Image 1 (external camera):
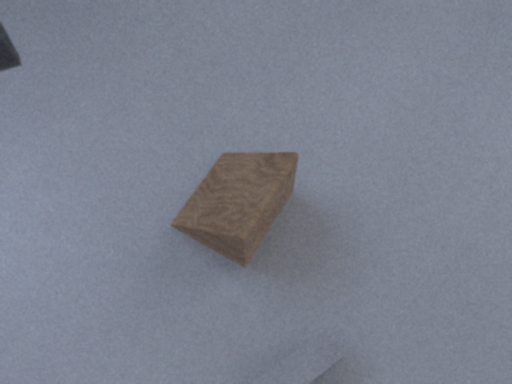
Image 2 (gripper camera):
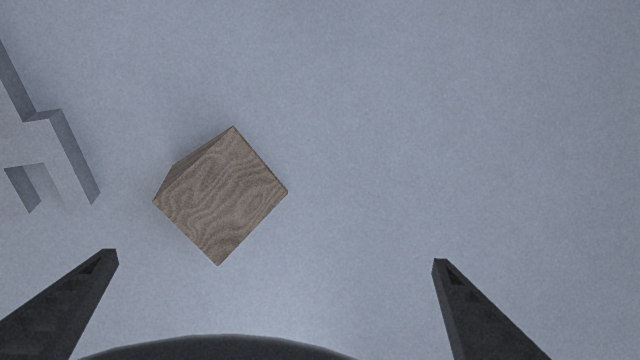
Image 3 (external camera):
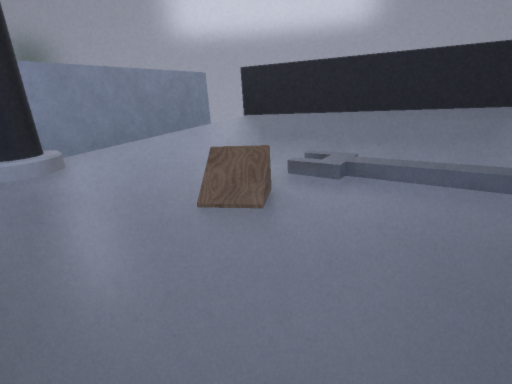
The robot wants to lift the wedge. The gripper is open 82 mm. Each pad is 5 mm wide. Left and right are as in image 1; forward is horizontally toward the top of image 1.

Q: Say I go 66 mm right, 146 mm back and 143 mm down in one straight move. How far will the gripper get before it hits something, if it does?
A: About 205 mm
